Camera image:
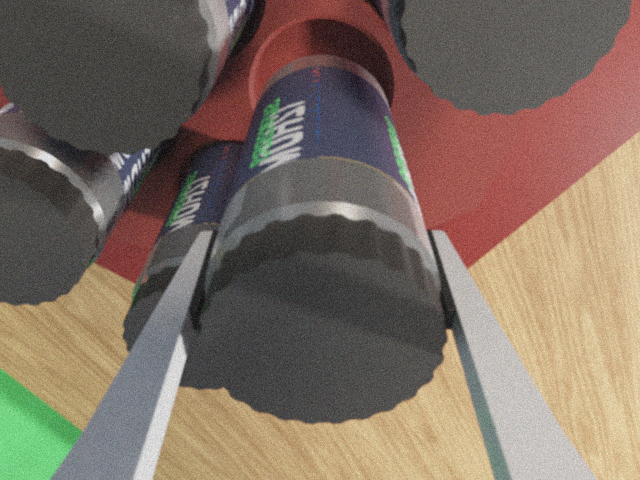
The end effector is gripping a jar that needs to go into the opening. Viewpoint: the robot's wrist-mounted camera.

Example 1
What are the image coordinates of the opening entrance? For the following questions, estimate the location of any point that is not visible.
[321, 92]
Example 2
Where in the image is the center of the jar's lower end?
[321, 122]
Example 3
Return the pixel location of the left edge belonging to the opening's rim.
[253, 92]
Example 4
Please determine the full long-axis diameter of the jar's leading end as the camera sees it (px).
123
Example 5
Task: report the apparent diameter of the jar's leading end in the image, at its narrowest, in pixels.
117
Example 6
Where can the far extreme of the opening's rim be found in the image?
[321, 154]
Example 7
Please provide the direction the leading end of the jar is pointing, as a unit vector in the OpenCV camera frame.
[0.00, -0.58, 0.81]
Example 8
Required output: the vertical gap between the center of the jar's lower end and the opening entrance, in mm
26.3
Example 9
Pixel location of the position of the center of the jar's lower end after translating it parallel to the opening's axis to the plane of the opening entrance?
[321, 97]
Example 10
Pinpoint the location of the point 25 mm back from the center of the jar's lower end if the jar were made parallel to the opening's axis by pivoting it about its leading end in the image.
[322, 151]
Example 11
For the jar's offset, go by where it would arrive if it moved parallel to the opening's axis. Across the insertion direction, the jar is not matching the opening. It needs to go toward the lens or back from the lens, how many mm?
Toward the lens, 2.4 mm.
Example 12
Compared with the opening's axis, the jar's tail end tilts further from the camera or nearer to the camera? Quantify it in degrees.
0 degrees
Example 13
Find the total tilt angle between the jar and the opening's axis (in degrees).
0
